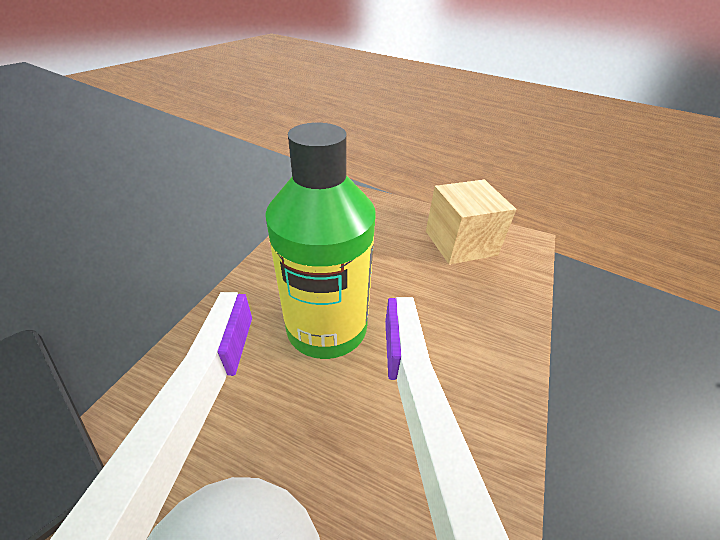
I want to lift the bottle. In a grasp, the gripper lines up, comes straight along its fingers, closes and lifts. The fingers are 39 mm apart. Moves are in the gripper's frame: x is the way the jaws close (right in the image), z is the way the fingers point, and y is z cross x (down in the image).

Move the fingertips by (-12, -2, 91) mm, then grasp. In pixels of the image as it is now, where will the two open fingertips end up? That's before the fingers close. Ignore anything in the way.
(268, 155) and (351, 158)

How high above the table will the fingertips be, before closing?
139 mm

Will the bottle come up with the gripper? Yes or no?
No

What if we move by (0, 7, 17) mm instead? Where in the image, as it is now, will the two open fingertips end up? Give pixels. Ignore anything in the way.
(265, 282) and (382, 286)

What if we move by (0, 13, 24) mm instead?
(271, 278) and (380, 281)
